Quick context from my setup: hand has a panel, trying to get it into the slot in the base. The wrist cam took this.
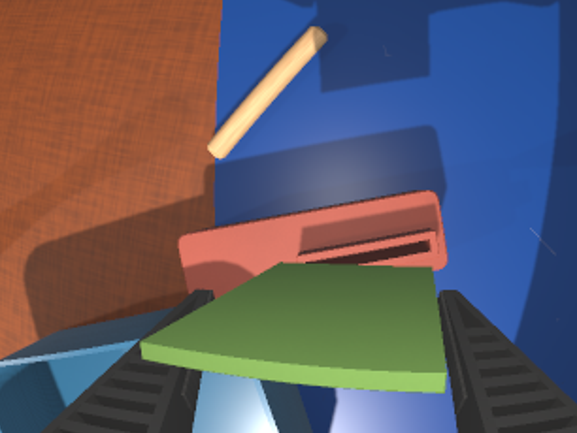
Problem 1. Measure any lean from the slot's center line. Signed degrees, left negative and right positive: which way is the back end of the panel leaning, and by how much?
-11°

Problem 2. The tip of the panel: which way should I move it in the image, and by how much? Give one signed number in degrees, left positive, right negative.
11°

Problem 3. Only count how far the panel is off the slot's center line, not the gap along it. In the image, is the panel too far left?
Yes

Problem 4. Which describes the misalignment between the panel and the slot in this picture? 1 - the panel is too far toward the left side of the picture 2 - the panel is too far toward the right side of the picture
1

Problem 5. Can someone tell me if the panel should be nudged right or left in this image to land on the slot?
It should be nudged right.

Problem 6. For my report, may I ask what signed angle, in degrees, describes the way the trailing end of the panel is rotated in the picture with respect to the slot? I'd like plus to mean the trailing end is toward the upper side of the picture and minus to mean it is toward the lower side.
-2°

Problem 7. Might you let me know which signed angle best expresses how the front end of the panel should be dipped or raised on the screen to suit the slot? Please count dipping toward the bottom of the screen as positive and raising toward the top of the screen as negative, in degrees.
+2°

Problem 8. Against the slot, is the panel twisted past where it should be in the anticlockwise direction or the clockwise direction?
clockwise

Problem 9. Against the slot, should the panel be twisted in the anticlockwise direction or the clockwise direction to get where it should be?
anticlockwise
